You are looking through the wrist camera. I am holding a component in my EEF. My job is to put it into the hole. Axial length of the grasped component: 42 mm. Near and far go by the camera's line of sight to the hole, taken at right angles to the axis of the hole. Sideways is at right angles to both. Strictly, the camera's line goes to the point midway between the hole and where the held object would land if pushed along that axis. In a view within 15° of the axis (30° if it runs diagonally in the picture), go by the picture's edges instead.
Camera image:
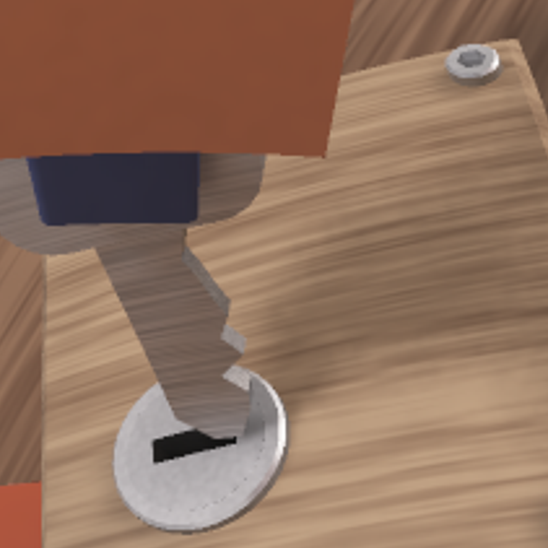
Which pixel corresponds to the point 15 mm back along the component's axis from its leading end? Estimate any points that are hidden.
(176, 298)
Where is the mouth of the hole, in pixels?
(193, 441)
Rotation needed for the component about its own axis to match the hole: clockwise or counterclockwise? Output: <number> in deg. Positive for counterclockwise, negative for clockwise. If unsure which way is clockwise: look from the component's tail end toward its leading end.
3
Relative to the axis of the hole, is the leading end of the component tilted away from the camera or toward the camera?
toward
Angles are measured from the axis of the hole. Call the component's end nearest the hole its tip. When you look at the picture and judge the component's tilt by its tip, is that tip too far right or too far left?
The tip is too far left.
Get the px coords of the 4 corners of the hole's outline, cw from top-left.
(152, 440), (234, 418), (236, 443), (153, 464)
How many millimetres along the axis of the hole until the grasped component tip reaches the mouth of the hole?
0.7 mm
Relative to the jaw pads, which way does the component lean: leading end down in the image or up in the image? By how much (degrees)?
down, 20°
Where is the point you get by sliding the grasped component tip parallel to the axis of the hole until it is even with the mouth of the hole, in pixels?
(233, 432)
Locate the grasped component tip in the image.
(230, 429)
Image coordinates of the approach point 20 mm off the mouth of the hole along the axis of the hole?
(76, 335)
